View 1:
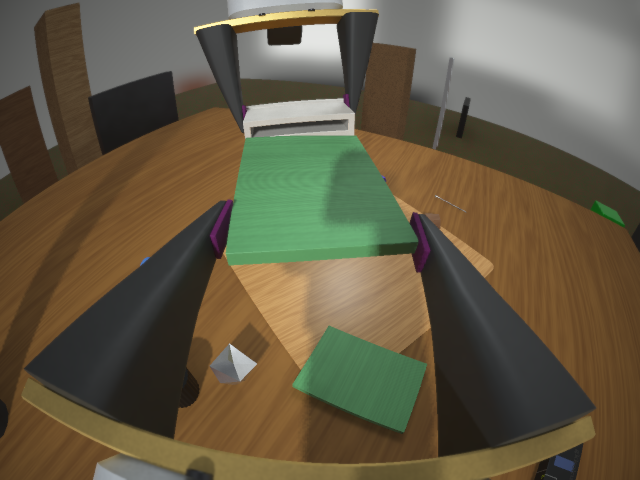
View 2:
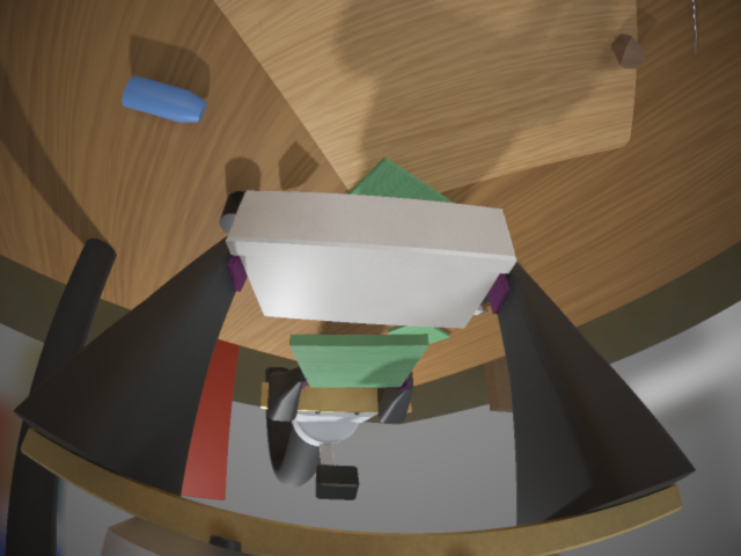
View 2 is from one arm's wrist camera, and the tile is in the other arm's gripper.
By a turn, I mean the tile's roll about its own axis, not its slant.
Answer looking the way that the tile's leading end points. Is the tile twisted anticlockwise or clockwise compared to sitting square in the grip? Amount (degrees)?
clockwise, 0.1°
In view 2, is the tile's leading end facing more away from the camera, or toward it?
toward
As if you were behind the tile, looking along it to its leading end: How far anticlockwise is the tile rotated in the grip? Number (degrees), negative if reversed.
-0.1
